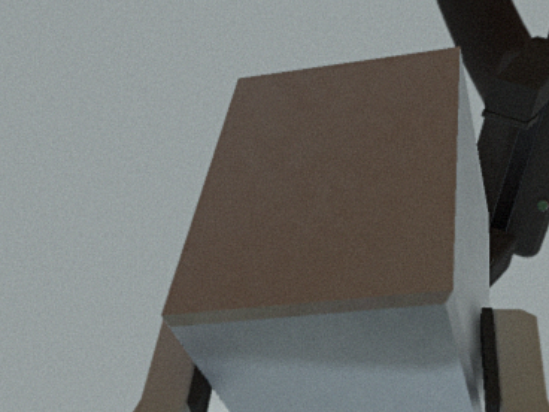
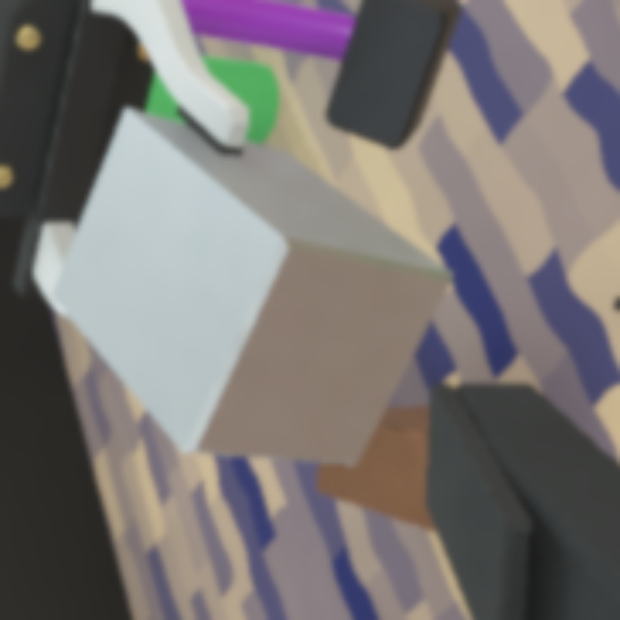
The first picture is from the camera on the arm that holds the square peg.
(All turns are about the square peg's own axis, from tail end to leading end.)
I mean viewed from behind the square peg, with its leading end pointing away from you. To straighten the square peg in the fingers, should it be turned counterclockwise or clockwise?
Clockwise

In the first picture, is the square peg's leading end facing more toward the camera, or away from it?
Away
